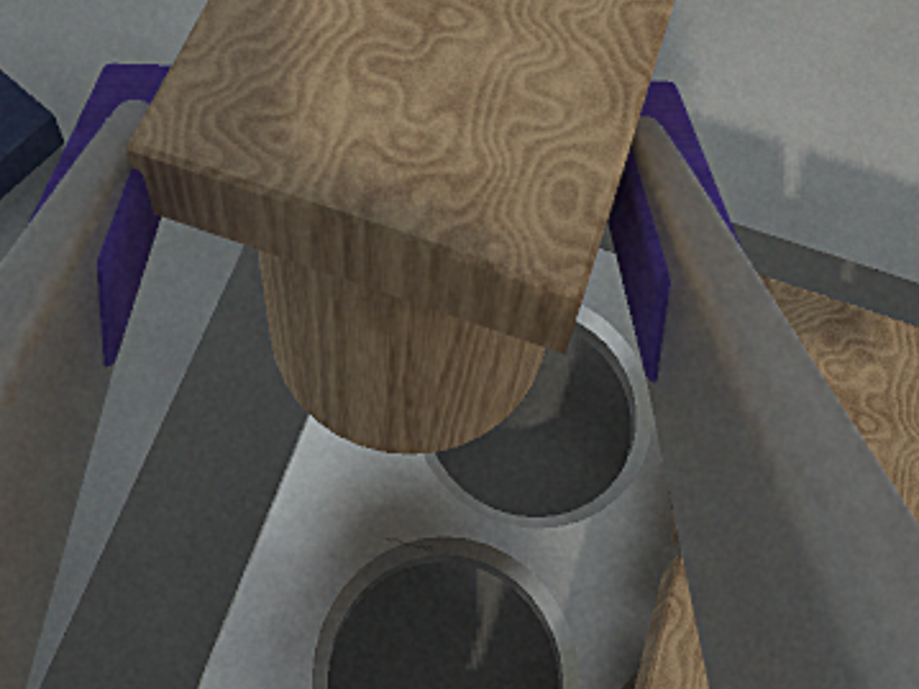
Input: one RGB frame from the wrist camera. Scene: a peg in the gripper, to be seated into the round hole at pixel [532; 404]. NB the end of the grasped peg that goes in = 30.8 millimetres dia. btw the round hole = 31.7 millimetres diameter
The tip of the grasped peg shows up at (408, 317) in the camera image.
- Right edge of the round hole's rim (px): (637, 428)
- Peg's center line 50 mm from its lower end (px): (425, 66)
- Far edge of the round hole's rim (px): (549, 306)
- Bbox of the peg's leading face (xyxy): [269, 195, 545, 454]
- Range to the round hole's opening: 21.0 cm
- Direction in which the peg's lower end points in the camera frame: [-0.03, 0.56, 0.83]
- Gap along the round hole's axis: 53.8 mm
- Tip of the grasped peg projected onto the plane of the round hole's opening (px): (398, 456)
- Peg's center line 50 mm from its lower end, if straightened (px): (425, 84)
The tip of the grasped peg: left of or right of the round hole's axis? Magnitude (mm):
Left, 17.5 mm
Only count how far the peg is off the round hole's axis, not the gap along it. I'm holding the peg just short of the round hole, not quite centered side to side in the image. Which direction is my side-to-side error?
Leftward.
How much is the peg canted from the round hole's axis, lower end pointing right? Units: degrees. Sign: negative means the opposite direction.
0
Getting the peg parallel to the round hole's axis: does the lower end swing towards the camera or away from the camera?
Away
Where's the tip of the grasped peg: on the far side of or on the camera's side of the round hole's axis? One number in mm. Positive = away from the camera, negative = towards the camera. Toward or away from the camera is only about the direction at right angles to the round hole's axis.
-12.1
